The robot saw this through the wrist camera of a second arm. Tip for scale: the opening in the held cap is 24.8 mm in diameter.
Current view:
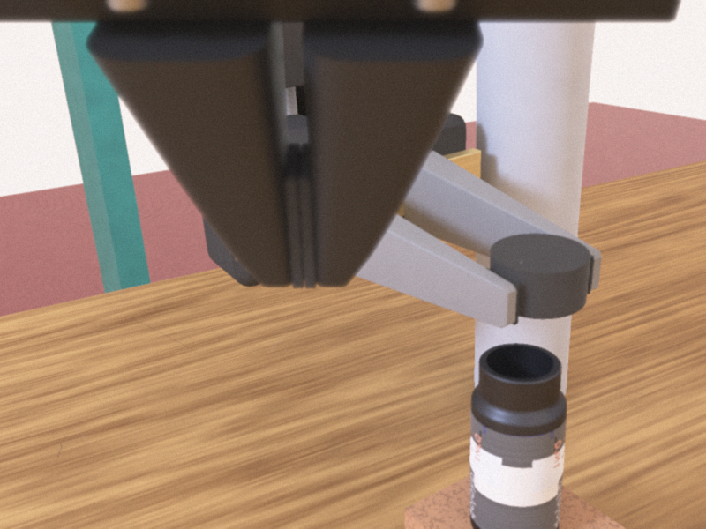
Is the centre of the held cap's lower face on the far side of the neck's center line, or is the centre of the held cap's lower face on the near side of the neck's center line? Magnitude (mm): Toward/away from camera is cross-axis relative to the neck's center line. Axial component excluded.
Far side, 13.4 mm
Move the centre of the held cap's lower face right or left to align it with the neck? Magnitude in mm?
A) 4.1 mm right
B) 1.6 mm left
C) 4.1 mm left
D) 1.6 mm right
C
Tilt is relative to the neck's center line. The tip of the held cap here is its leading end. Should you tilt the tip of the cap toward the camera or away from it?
toward
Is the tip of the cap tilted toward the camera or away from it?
away
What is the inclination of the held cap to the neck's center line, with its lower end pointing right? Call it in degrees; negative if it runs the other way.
-1
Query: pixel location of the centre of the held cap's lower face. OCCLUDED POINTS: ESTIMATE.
(536, 296)
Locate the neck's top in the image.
(519, 361)
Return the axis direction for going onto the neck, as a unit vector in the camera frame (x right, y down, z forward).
[0.05, 0.93, 0.37]
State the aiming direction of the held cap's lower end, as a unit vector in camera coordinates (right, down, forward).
[0.05, 0.90, 0.42]
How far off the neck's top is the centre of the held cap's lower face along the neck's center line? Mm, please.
15.5 mm
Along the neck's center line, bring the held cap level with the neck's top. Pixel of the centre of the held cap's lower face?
(534, 341)
